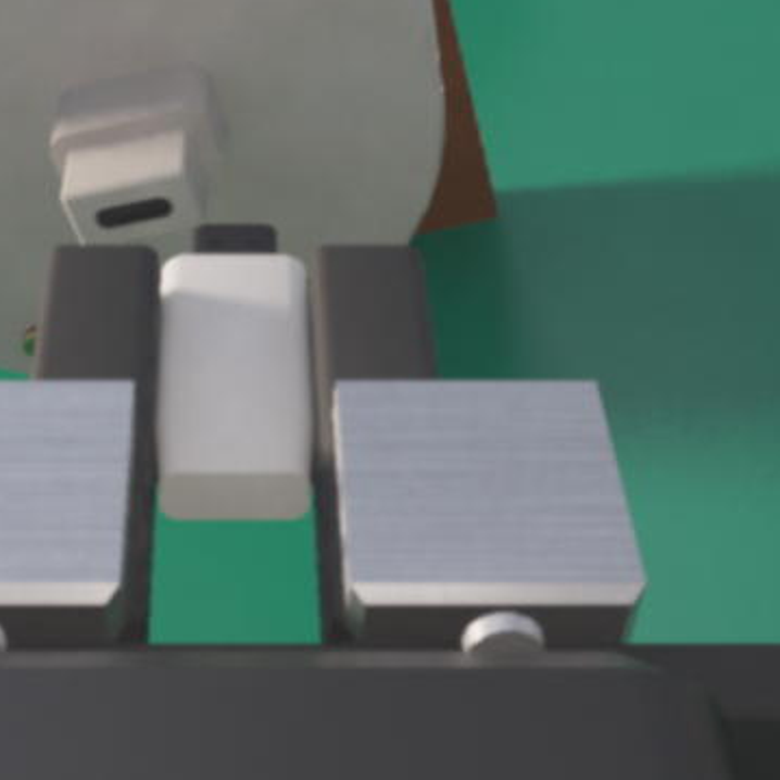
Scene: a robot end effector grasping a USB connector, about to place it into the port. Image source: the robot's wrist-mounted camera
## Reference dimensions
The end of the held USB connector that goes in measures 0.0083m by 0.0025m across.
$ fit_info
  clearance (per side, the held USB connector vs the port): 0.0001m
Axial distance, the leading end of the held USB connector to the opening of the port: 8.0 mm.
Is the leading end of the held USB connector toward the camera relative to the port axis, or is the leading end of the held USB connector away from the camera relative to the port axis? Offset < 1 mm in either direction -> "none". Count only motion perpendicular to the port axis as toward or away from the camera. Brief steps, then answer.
Tip at [234, 232], port at [133, 213]
Gap along the axis ≈ 8.0 mm
Pushed straight in, it lands at [236, 181]
Its miss has a component of 40.2 px toward the camera
Scale that way ≈ 7.53 px/mm
Offset = 40.2 / 7.53 = 5.3 mm
Final answer: Toward
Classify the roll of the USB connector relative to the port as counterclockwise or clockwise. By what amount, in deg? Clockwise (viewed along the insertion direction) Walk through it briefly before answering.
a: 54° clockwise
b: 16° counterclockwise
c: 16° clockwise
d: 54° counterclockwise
Across its tip, its midline runs from [192, 232] to [276, 232]
Matched to the port, that would run from [194, 241] to [274, 223]
So it's rolled about 16° clockwise
Final answer: c
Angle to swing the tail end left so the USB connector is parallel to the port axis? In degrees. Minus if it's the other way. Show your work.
Tip at [234, 232]
30 mm back along its center line: [234, 458]
If it were straight, that would be at [225, 464]
The difference has a component of 8.7 px right
At about 11.95 px/mm, that's 8.7 / 11.95 = 0.7 mm
Its tail end leans asin(0.7 / 30) = 1° that way, so its tip points left
Final answer: 1
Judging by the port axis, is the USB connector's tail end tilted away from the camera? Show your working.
Tip at [234, 232]
30 mm back along its center line: [234, 458]
If it were straight, that would be at [225, 464]
The difference has a component of 7.2 px toward the camera
At about 7.93 px/mm, that's 7.2 / 7.93 = 0.9 mm
Its tail end leans asin(0.9 / 30) = 2° that way, so its tip points away from the camera
Final answer: No
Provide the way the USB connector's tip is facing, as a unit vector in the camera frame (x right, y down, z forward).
[0.00, -0.65, 0.76]
